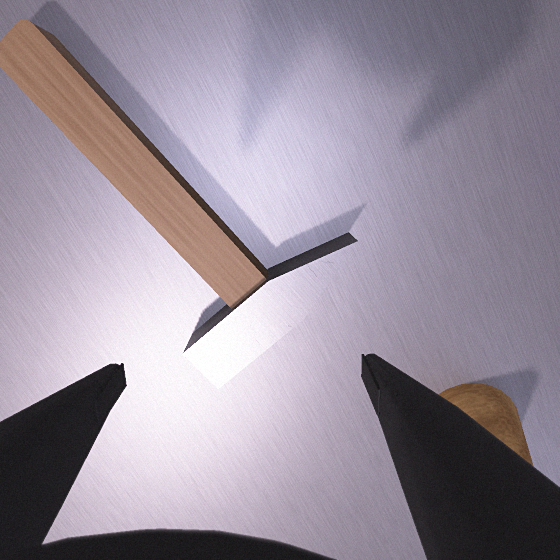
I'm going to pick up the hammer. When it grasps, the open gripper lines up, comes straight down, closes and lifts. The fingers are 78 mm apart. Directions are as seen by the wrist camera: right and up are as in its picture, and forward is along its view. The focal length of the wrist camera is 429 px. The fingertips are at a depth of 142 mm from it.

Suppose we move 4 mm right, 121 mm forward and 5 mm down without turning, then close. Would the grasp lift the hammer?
No

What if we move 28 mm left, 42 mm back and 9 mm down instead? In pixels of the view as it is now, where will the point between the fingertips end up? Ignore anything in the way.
(107, 448)

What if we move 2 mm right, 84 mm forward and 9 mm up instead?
(261, 319)

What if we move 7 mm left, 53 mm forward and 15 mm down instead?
(238, 379)

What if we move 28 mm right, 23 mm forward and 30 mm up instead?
(322, 278)
